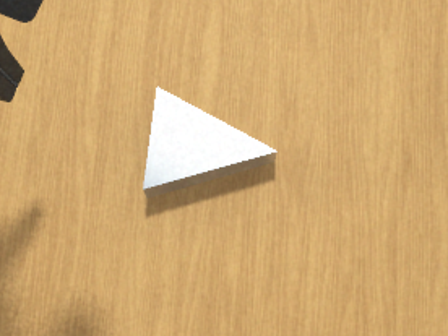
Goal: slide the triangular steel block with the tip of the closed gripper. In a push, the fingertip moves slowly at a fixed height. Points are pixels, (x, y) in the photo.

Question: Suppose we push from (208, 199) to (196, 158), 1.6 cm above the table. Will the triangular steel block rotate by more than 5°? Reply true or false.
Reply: false
